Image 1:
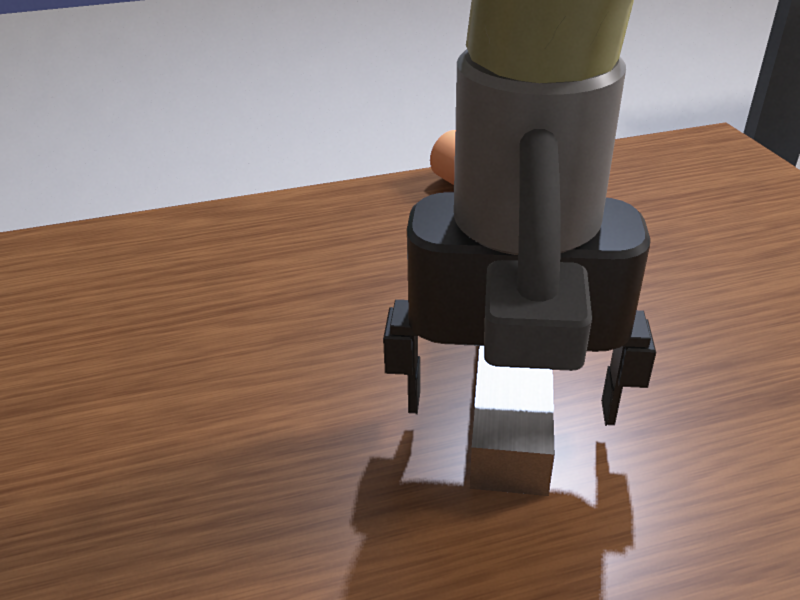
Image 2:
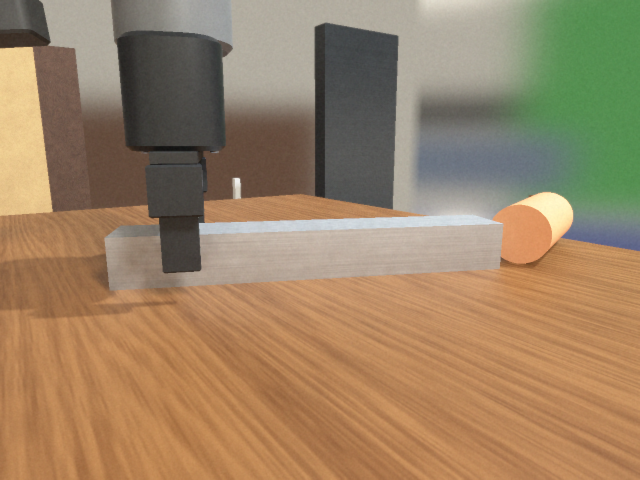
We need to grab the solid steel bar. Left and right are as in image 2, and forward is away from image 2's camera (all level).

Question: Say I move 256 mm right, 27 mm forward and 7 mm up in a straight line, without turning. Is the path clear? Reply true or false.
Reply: false
